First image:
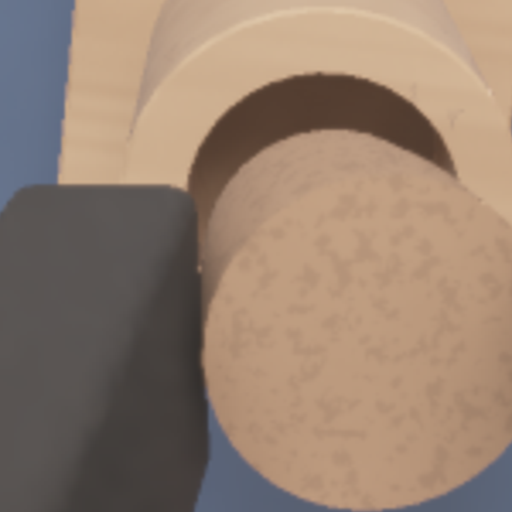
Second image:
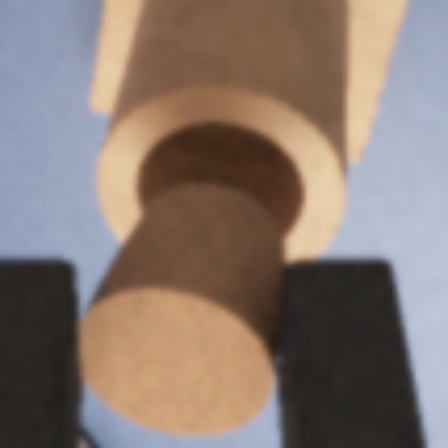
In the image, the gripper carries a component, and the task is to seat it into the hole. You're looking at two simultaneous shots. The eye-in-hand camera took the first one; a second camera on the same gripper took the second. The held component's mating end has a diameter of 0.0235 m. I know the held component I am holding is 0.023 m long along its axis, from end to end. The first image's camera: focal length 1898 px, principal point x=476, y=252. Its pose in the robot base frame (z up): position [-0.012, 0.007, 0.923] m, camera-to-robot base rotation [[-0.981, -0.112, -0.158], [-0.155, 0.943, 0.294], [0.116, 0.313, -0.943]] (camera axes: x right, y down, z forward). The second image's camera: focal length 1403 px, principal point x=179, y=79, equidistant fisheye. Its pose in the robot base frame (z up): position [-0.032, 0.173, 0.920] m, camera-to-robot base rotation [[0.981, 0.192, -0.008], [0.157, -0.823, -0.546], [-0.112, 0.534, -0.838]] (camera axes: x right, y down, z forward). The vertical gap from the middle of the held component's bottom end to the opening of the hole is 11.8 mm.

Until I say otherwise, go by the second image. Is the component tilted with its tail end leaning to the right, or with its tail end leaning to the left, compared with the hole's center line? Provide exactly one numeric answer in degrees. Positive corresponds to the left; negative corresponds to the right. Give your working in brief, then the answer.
Leading end at x=211, y=244
20 mm back along its center line: x=178, y=347
If it were straight, that would be at x=196, y=347
The difference has a component of 18.1 px to the left
At about 8.16 px/mm, that's 18.1 / 8.16 = 2.2 mm
Its tail end leans asin(2.2 / 20) = 6° that way, so its leading end points to the right
Answer: 6
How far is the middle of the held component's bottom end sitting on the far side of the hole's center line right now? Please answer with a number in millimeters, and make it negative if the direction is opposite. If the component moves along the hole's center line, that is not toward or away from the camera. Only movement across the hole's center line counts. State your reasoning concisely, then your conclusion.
The second image: leading end at x=211, y=244, hole at x=219, y=193
The first image: leading end at x=329, y=252, hole at x=323, y=207
Let g be the gap along the axis, d the offset away from the second image's camera, and s the offset to the right in the second image
s ≈ 0.0 mm
In the second image it looks 7.0 mm out along the axis: 0.61 g + 0.8 d = 7.0
In the first image it looks 3.7 mm out along the axis: 0.29 g - 0.94 d - 0.2 s = 3.7
Solving: g = 11.8 mm, d = -0.3 mm
Answer: -0.3
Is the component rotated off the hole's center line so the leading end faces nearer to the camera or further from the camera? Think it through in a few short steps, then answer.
If it were straight, the component would be seen about 39° from end-on
It's seen about 42° from end-on
Its tail end leans 42 - 39 = 3° further from the camera, so its leading end points nearer to the camera
Answer: nearer
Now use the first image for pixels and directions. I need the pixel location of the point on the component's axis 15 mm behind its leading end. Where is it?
x=361, y=309
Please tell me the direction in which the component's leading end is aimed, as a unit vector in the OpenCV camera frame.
[-0.23, -0.29, 0.93]
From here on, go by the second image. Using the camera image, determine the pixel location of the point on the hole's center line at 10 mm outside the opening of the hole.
x=213, y=237
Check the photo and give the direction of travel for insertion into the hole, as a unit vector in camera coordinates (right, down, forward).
[0.11, -0.53, 0.84]
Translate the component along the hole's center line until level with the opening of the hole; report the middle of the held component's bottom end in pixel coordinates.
x=219, y=191
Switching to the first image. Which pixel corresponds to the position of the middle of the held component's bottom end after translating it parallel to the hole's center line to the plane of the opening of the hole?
x=324, y=209
